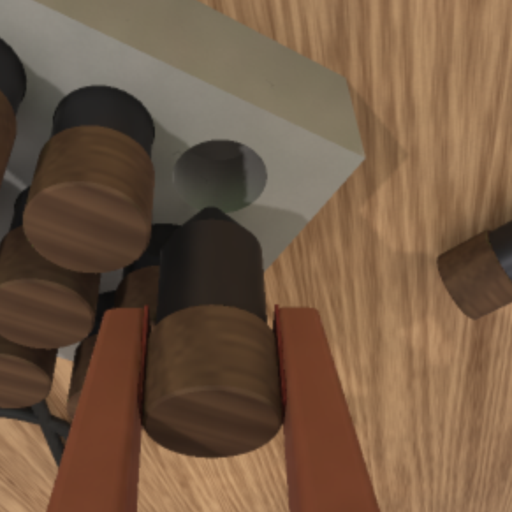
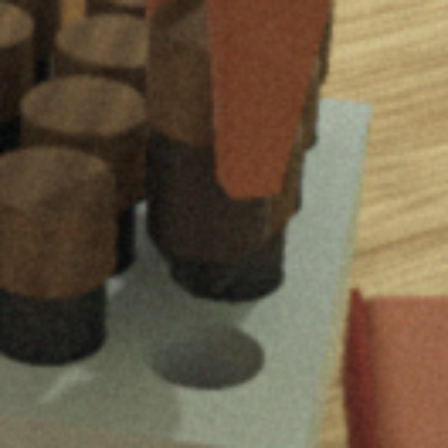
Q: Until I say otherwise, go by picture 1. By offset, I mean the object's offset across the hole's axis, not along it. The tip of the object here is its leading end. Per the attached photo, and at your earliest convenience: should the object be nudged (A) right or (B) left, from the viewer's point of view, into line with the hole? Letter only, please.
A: A
